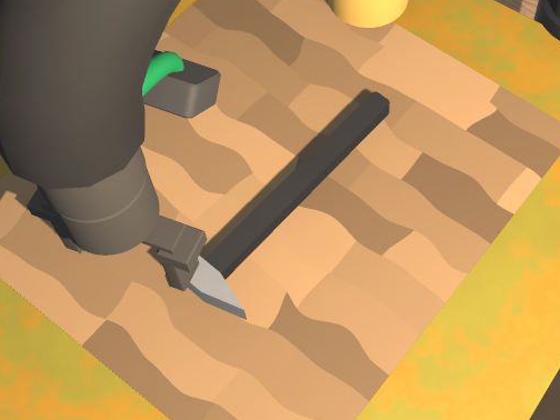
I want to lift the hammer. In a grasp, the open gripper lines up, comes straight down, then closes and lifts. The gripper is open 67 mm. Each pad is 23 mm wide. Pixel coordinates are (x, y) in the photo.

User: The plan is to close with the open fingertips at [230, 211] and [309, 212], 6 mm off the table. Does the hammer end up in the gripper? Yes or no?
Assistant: Yes
